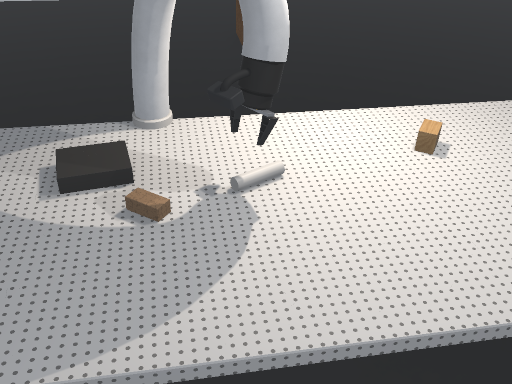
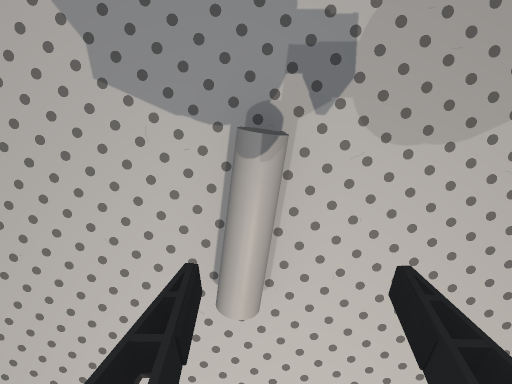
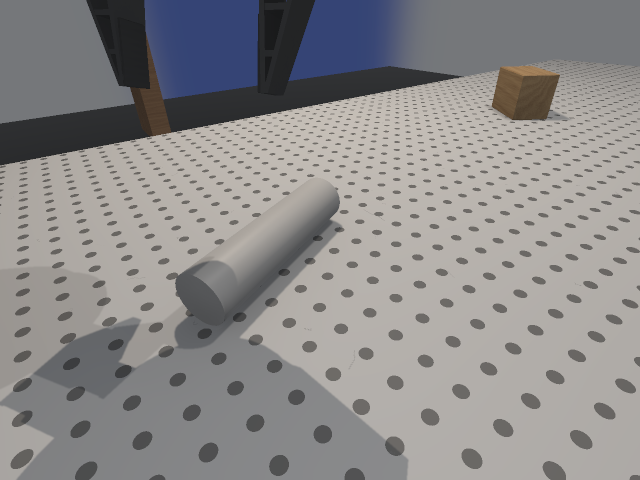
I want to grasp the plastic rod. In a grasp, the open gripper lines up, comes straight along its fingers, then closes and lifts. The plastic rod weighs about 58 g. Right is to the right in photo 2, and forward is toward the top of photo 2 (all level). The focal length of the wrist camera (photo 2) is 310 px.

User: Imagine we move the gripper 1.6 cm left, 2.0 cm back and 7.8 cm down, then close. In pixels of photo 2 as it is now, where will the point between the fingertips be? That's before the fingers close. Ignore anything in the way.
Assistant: (253, 236)

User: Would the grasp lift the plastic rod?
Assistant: Yes

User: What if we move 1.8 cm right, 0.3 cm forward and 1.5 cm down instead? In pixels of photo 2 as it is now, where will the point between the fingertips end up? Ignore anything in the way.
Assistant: (341, 251)

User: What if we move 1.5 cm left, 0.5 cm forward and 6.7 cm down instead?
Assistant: (256, 200)

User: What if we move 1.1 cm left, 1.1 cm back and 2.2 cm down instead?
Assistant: (261, 273)

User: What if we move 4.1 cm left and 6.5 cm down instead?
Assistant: (205, 210)

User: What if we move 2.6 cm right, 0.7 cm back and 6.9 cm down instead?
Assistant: (331, 221)

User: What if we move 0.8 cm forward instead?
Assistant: (296, 257)

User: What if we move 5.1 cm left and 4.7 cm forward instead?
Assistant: (124, 131)

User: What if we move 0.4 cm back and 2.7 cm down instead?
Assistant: (289, 252)
